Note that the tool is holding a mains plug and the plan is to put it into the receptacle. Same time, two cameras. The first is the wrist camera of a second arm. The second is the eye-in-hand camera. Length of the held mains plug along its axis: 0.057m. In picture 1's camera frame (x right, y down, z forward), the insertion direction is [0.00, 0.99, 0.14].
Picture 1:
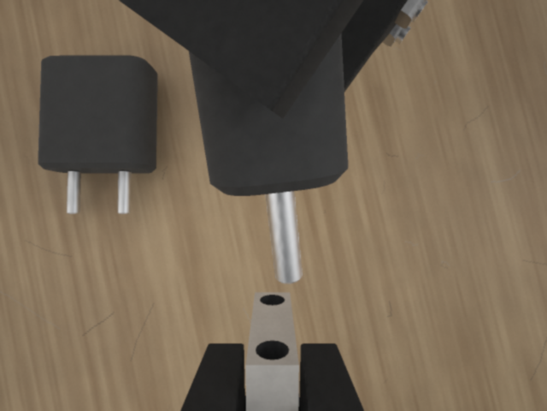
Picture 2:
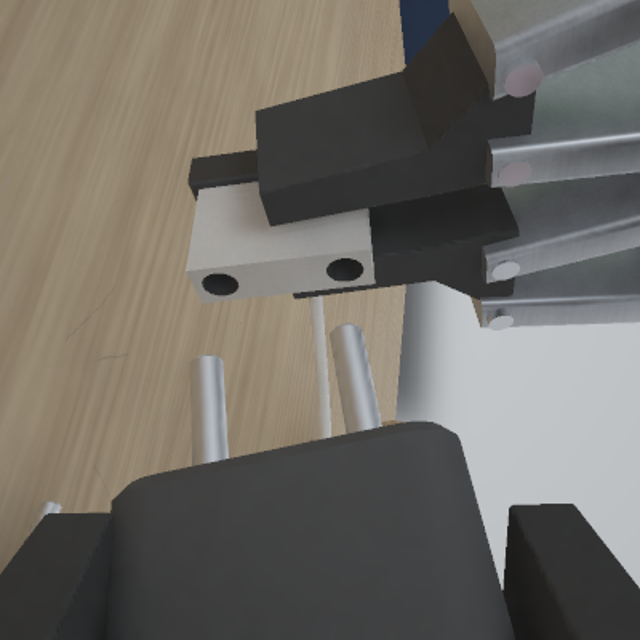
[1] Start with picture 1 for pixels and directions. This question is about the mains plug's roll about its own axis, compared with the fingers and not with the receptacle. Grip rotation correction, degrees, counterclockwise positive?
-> -11°
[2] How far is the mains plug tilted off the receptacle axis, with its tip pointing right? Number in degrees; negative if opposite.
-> 6
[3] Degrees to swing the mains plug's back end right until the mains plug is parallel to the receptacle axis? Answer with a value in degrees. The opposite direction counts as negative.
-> 6
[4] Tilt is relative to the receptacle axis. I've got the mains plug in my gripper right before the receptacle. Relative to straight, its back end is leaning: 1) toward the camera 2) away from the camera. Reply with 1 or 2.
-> 1
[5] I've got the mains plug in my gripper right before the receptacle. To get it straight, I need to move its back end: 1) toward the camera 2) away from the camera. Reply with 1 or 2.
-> 2
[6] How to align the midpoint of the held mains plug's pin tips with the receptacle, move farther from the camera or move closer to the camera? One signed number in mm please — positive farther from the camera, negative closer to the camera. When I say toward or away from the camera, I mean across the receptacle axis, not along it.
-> 0
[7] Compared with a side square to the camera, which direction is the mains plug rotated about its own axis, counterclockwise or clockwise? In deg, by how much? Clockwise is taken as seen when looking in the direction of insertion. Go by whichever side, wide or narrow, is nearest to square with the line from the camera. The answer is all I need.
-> 1 degree counterclockwise
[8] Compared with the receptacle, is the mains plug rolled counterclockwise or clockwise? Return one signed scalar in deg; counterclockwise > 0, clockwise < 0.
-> 1
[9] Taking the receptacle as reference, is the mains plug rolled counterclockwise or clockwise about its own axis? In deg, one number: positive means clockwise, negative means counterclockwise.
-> -1
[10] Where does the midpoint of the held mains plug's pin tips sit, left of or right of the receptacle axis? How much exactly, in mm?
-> 2 mm right
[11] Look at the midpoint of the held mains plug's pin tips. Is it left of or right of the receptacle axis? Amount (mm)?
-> 2 mm right
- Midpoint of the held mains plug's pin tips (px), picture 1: [285, 254]
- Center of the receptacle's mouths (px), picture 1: [272, 321]
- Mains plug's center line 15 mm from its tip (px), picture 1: [276, 176]
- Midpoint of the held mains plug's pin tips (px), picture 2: [275, 344]
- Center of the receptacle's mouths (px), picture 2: [282, 277]
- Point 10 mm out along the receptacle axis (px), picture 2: [280, 334]
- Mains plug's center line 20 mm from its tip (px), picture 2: [293, 501]
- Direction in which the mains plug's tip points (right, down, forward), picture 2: [-0.15, -0.80, 0.58]
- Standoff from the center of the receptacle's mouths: 13 mm
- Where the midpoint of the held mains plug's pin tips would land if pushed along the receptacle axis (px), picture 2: [278, 267]
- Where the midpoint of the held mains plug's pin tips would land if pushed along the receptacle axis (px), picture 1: [284, 321]
